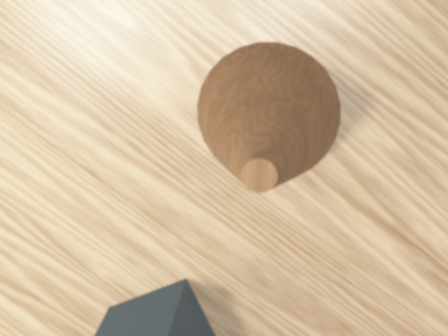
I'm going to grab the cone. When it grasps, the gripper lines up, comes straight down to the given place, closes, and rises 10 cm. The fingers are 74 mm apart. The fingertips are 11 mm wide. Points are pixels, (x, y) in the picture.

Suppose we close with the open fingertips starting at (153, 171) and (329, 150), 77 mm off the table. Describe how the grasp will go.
It's held firmly, and lifts cleanly.
